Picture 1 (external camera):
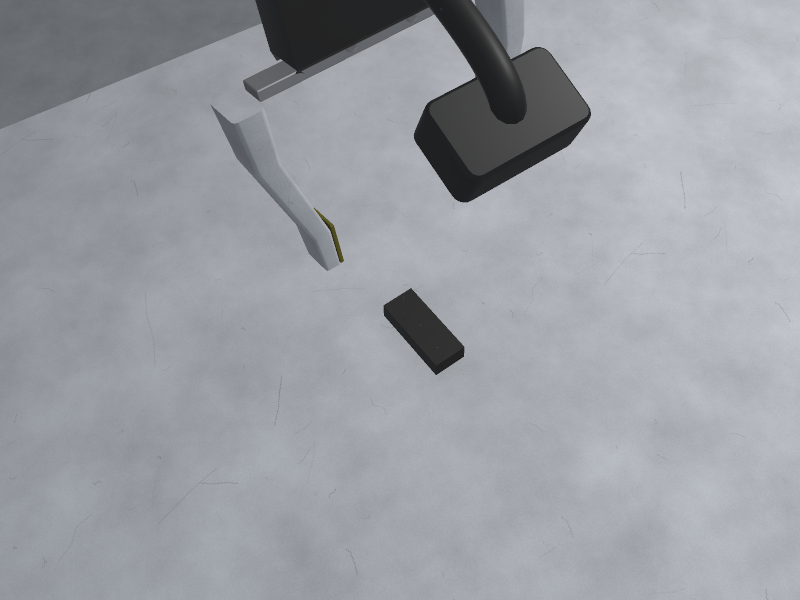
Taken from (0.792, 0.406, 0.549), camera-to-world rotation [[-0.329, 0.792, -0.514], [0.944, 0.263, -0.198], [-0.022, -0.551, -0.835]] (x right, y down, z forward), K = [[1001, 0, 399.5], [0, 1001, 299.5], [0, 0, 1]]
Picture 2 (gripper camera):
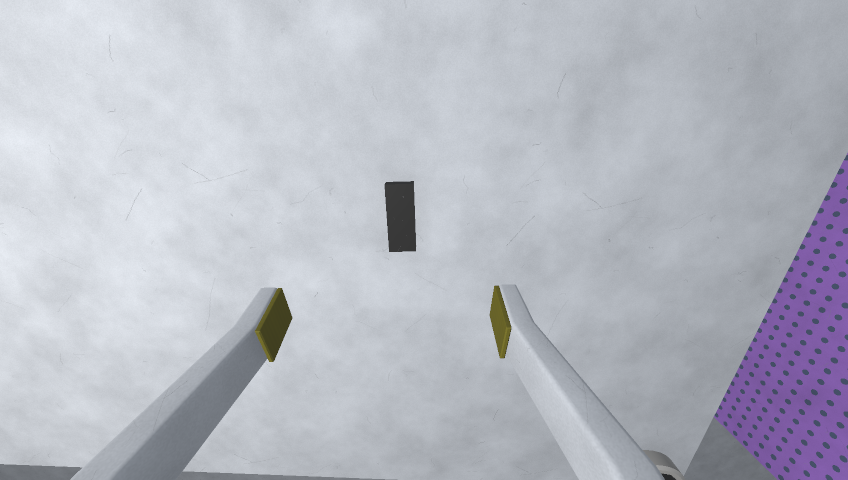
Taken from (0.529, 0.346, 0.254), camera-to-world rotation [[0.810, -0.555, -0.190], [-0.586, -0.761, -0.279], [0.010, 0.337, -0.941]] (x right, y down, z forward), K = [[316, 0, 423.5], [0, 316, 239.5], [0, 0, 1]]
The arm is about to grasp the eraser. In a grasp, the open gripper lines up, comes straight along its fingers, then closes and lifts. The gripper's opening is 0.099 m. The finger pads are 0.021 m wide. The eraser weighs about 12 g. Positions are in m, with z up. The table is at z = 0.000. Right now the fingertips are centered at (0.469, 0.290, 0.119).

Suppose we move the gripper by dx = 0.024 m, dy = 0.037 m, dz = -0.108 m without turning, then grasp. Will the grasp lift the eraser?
Yes

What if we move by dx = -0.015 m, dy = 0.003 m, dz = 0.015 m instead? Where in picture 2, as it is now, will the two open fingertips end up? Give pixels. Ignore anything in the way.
(245, 332) and (466, 329)

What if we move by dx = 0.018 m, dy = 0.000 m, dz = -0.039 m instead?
(336, 252) and (503, 250)
